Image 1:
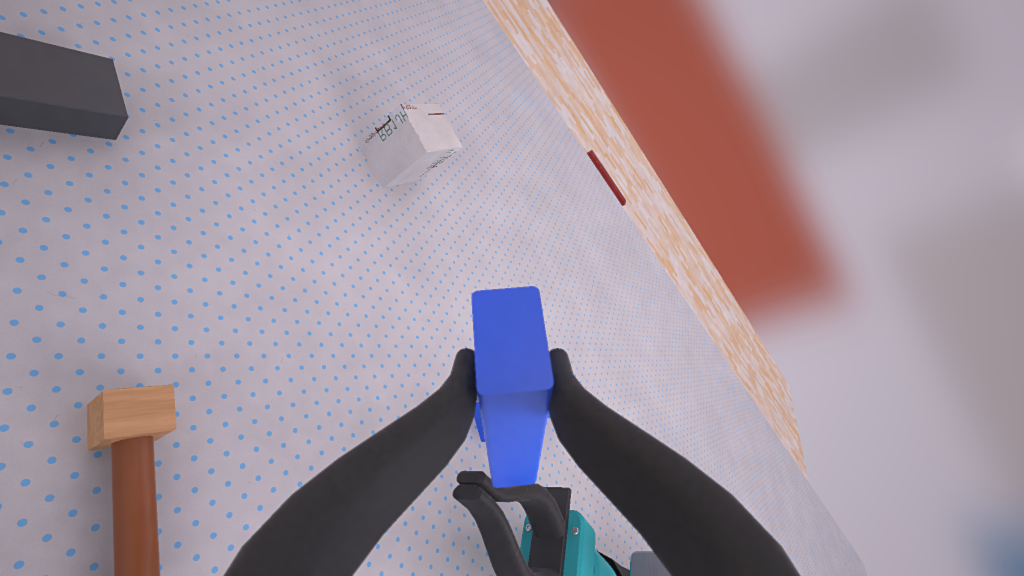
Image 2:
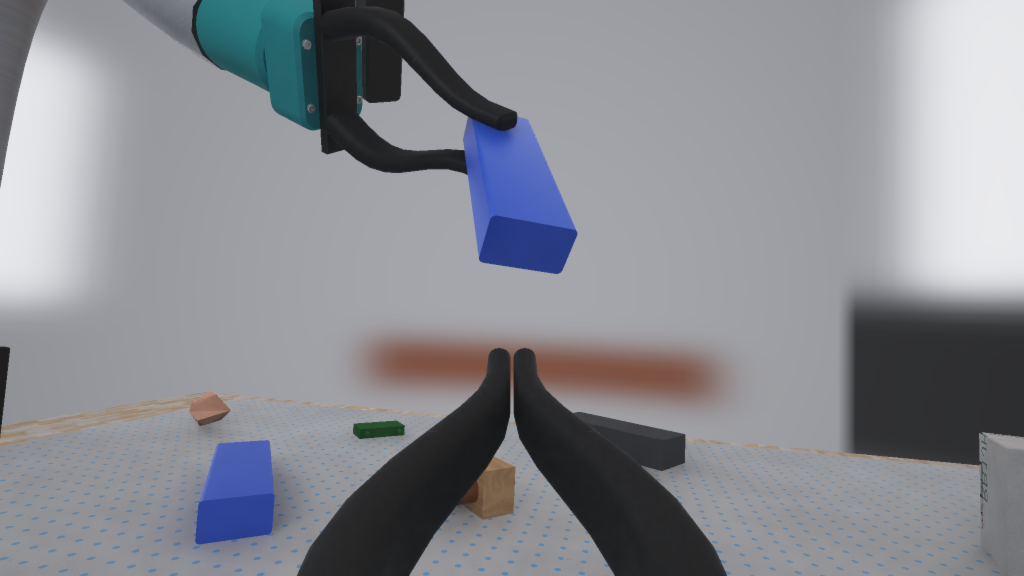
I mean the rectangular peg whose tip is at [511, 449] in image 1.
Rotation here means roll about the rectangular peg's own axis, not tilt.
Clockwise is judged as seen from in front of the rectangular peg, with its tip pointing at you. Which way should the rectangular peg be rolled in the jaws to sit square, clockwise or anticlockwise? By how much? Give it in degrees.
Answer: 6 degrees anticlockwise
